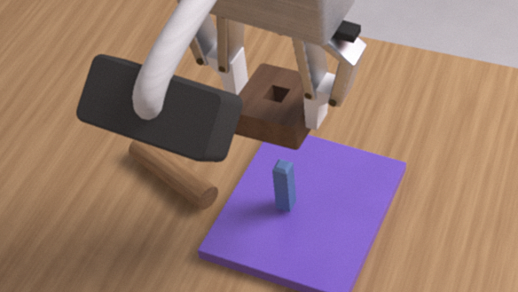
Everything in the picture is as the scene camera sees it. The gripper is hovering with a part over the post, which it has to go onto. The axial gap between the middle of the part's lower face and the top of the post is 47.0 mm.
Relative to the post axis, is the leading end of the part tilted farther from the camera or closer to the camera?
closer
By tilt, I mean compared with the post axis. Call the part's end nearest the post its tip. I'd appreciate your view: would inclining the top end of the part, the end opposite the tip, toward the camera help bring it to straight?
Yes
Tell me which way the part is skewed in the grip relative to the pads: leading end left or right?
right
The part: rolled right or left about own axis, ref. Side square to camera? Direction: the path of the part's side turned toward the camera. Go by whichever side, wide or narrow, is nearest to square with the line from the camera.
left
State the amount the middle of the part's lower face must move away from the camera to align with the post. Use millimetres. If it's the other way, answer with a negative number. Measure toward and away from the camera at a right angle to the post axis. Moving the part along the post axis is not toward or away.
2
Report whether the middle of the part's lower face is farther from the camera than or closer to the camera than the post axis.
closer
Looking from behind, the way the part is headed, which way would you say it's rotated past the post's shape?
Clockwise.
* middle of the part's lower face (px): (281, 117)
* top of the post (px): (282, 164)
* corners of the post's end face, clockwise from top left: (280, 159), (289, 162), (285, 169), (276, 166)
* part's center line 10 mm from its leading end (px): (278, 105)
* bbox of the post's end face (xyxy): [276, 159, 289, 169]
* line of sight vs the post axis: 40°
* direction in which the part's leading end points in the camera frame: [0.07, 0.76, 0.64]
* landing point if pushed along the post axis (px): (285, 167)
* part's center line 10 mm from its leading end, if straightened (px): (280, 105)
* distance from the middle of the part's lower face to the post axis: 3 mm
